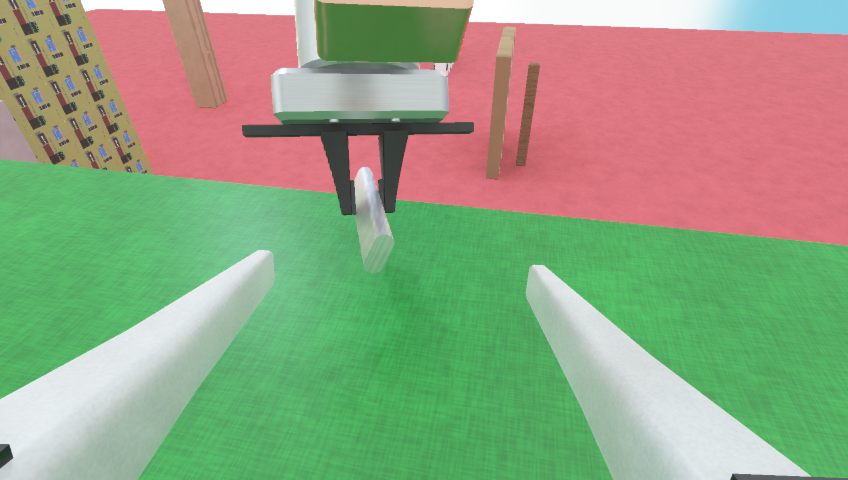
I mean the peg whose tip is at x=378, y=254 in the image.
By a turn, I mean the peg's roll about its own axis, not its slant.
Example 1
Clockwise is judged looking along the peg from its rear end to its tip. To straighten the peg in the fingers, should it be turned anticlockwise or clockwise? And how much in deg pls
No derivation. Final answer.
25.2° clockwise
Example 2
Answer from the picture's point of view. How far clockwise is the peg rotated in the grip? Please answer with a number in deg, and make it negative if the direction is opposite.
25.2
